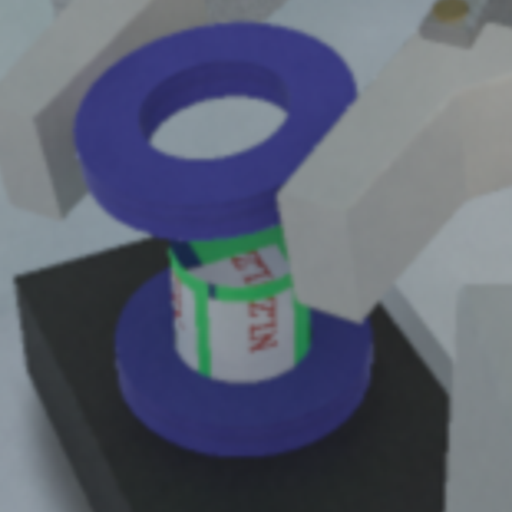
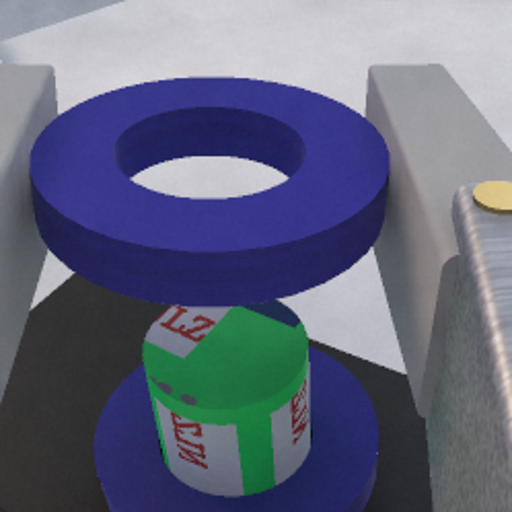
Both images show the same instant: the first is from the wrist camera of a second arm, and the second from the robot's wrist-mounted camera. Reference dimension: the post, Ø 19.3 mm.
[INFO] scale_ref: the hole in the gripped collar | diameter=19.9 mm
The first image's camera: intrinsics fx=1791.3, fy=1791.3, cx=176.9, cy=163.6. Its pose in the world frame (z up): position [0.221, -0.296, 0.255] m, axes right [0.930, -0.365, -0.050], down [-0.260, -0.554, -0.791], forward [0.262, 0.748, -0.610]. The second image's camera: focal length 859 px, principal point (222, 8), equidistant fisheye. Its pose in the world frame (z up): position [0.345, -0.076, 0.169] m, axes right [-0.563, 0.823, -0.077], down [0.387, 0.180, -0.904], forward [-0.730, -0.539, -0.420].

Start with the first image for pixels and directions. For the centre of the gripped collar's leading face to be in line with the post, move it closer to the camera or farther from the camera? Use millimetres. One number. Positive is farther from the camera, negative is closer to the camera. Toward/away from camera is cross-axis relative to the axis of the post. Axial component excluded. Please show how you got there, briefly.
The first image: leading end at (221, 145), post at (239, 240)
The second image: leading end at (209, 200), post at (225, 345)
Let g be the gap along the axis, d the offset away from the first image's camera, and s the offset to the right in the first image
s ≈ -1.9 mm
In the first image it looks 12.5 mm out along the axis: 0.76 g + 0.64 d = 12.5
In the second image it looks 15.5 mm out along the axis: 0.68 g - 0.64 d - 0.36 s = 15.5
Solving: g = 19.0 mm, d = -3.0 mm
Answer: 3.0

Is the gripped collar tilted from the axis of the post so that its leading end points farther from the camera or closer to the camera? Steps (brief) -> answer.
If it were straight, the gripped collar would be seen about 53° from end-on
It's seen about 51° from end-on
Its back end leans 53 - 51 = 2° closer to the camera, so its leading end points farther from the camera
Answer: farther
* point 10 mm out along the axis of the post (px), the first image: (237, 184)
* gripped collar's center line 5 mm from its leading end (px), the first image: (215, 116)
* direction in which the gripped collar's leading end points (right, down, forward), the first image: [0.17, 0.75, 0.64]
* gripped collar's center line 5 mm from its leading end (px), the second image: (209, 159)
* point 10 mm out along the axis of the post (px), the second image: (218, 284)
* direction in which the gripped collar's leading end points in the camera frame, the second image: [0.00, 0.95, 0.32]
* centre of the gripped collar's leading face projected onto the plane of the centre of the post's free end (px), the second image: (223, 324)
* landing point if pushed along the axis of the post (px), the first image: (226, 255)

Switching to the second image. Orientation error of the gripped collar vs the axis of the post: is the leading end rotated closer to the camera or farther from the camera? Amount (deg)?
closer, 6°
